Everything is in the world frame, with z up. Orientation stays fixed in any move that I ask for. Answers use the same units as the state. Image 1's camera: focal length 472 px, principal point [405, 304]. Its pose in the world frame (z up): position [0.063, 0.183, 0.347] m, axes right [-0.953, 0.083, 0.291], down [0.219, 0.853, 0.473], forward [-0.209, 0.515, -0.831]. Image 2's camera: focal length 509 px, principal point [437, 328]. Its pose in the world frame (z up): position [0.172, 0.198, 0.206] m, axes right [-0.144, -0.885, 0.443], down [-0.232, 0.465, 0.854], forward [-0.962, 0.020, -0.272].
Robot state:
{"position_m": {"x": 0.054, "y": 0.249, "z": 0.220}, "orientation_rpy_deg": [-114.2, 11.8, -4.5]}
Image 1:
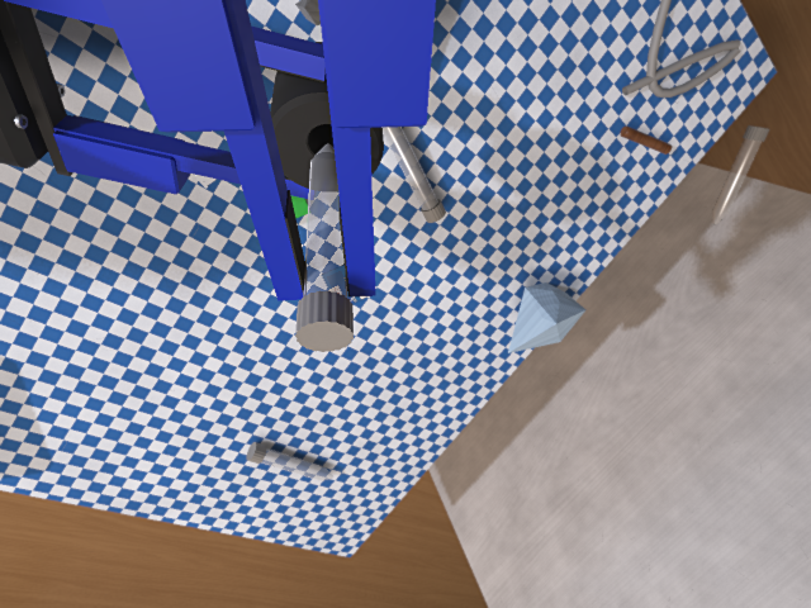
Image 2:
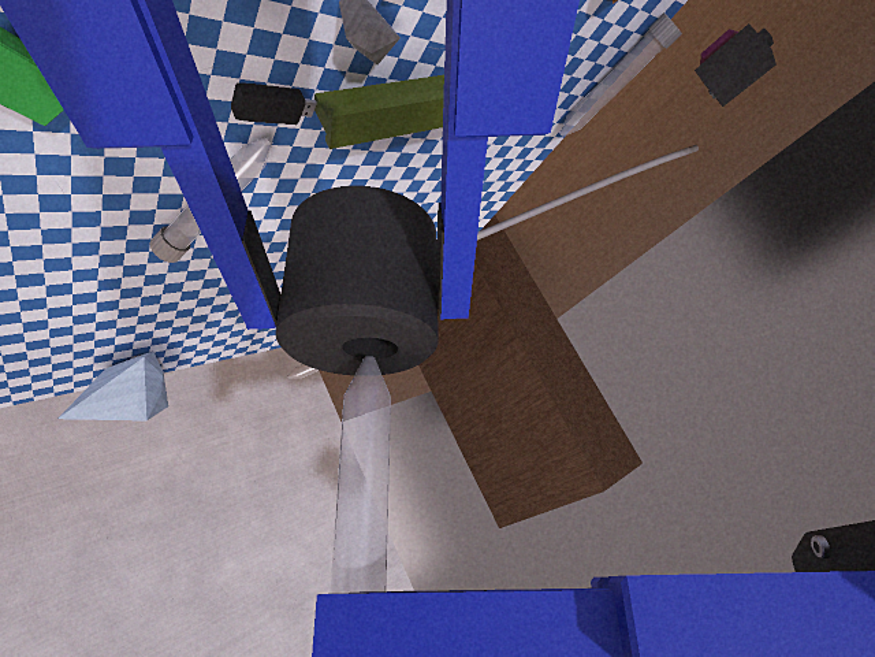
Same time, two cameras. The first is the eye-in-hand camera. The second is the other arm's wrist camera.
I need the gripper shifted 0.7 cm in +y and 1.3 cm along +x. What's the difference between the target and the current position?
{"x": 0.013, "y": 0.007, "z": 0.000}
